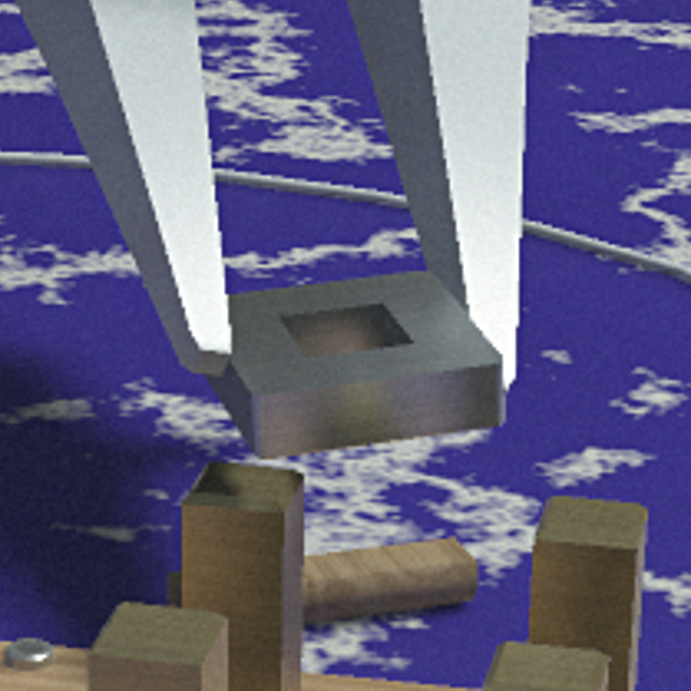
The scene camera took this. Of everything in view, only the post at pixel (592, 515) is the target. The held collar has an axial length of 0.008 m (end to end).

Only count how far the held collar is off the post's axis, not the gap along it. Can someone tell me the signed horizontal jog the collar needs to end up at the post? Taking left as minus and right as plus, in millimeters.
+28 mm
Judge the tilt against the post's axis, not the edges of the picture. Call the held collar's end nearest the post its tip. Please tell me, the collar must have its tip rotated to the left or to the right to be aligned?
To the left.
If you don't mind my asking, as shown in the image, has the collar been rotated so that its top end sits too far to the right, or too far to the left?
Its top end sits 3.1° too far to the left.
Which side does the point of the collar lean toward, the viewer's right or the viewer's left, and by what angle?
The viewer's right, 3.1°
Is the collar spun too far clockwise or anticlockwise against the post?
anticlockwise
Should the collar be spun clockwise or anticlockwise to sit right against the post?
clockwise
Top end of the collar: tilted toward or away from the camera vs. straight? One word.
toward
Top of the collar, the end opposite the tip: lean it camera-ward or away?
Away
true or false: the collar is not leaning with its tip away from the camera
false
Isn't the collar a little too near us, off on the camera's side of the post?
No
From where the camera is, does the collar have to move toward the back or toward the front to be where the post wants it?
front
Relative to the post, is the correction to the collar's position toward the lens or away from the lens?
Toward the lens
